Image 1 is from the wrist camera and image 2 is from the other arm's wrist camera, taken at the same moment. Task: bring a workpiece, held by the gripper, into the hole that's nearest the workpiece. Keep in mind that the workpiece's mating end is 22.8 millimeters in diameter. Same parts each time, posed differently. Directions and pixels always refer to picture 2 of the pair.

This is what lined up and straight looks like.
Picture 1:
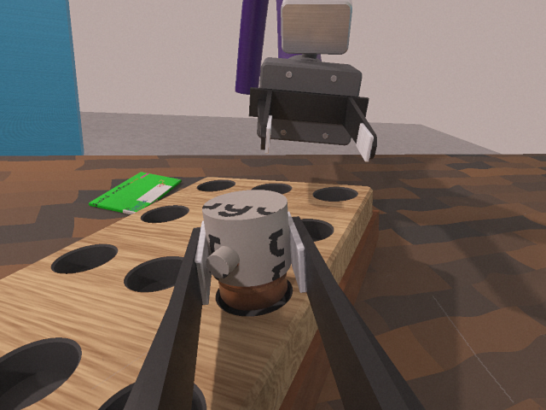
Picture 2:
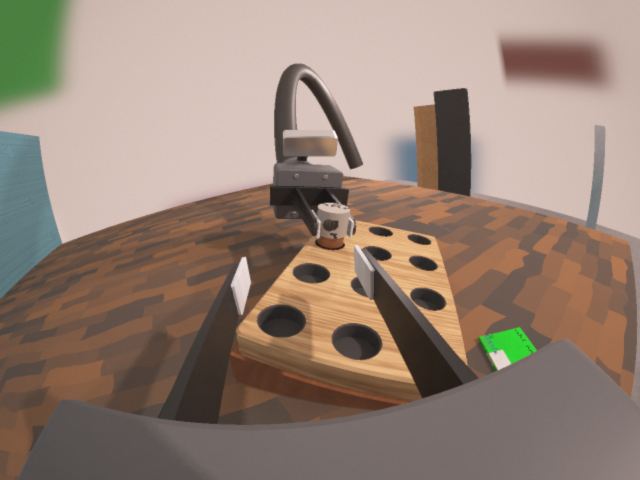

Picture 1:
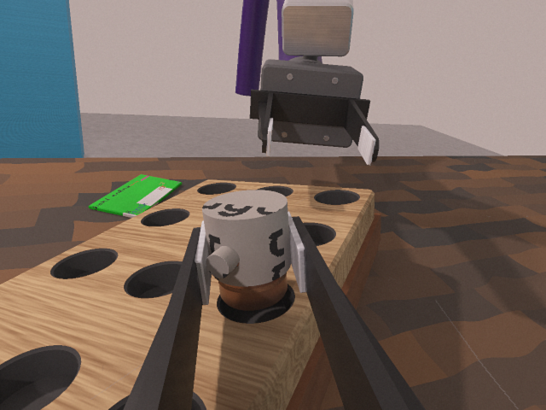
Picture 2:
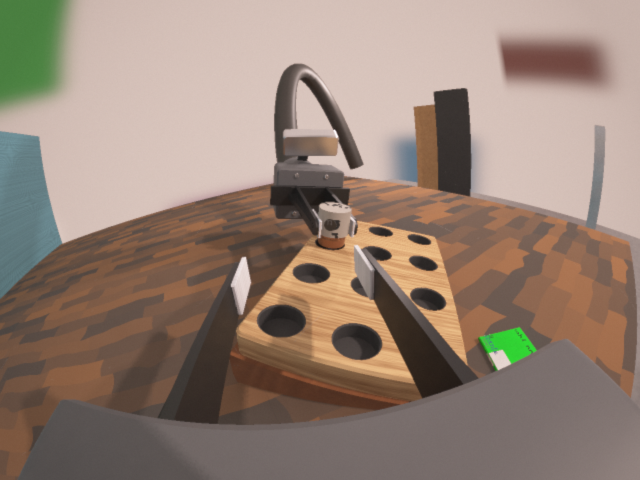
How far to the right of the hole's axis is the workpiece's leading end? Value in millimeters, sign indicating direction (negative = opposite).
1.0
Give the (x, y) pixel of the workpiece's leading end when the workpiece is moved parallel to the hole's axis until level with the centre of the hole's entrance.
[331, 244]

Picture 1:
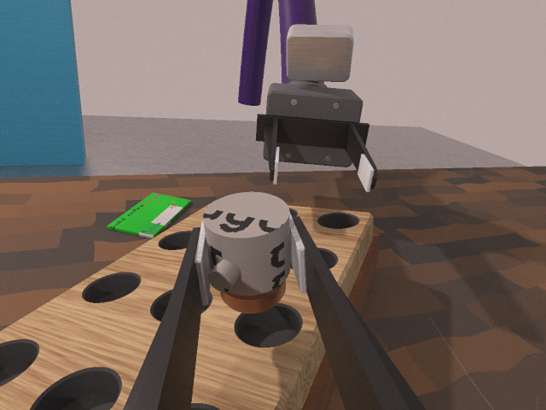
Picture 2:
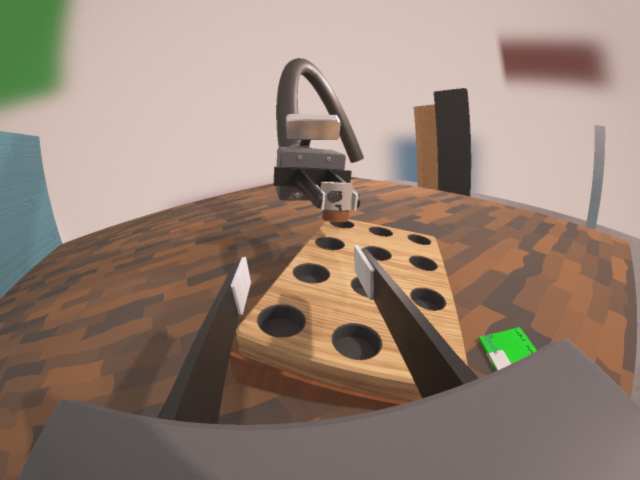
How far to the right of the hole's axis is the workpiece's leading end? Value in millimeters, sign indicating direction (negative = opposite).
2.1
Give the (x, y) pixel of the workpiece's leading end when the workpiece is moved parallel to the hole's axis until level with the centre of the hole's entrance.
[332, 240]

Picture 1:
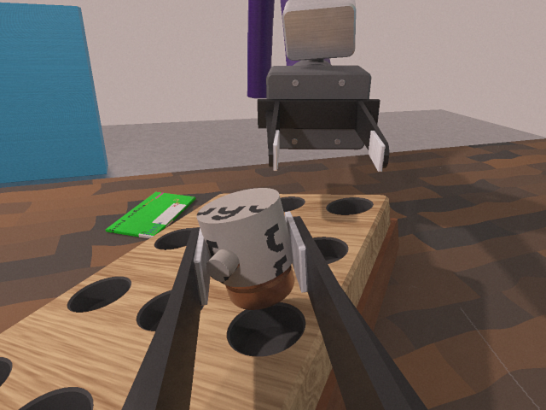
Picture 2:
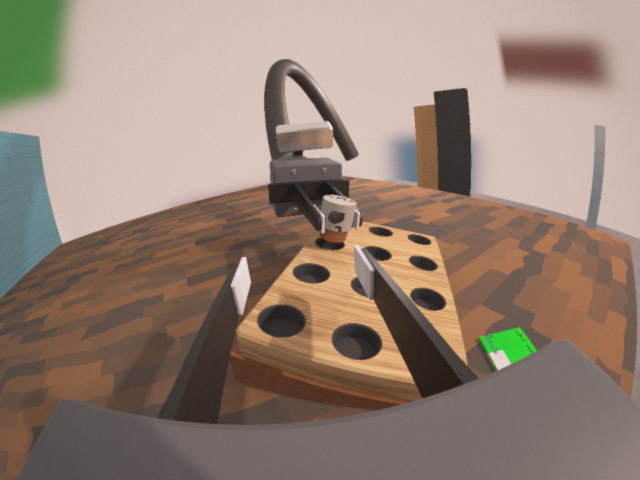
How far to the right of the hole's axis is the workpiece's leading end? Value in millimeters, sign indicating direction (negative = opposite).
1.6
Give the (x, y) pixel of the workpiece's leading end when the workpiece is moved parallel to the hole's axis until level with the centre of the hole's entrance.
[331, 247]
